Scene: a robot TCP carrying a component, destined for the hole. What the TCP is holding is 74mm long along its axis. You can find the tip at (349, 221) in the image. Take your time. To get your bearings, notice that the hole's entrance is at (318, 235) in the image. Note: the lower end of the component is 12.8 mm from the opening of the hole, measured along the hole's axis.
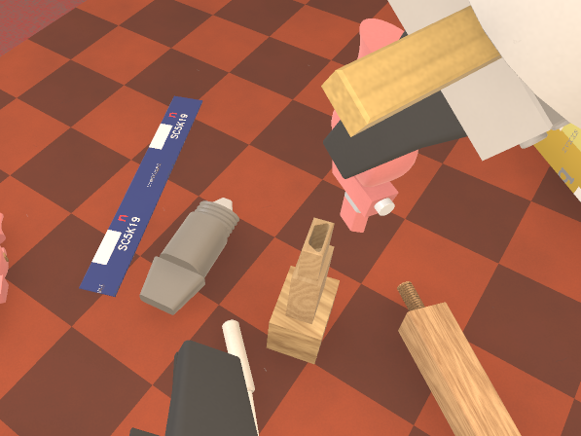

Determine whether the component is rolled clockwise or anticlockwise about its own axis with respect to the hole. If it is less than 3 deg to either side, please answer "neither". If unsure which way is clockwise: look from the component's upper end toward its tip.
Anticlockwise
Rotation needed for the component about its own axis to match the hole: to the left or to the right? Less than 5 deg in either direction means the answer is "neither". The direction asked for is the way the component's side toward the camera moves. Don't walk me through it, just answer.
Left
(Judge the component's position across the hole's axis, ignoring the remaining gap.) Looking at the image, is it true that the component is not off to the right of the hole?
No
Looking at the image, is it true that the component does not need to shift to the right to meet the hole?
Yes
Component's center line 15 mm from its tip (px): (357, 194)
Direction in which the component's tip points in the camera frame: [0.03, 0.60, 0.80]
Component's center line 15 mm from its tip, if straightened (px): (357, 194)
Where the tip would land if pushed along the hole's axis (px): (344, 242)
